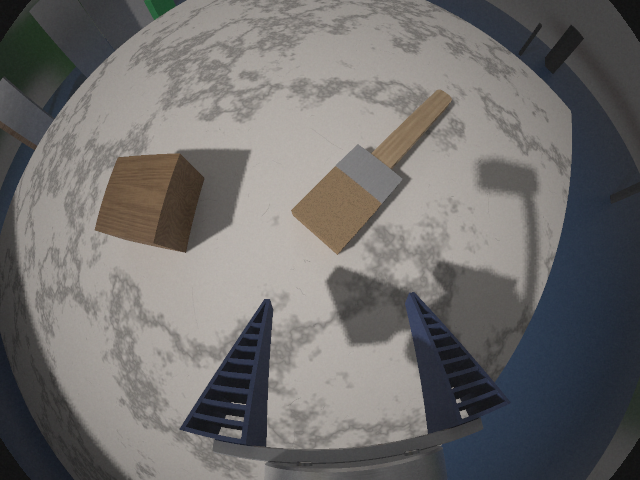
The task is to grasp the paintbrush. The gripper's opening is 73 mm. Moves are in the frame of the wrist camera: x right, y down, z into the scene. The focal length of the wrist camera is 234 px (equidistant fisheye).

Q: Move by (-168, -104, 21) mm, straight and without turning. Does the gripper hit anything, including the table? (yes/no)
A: yes
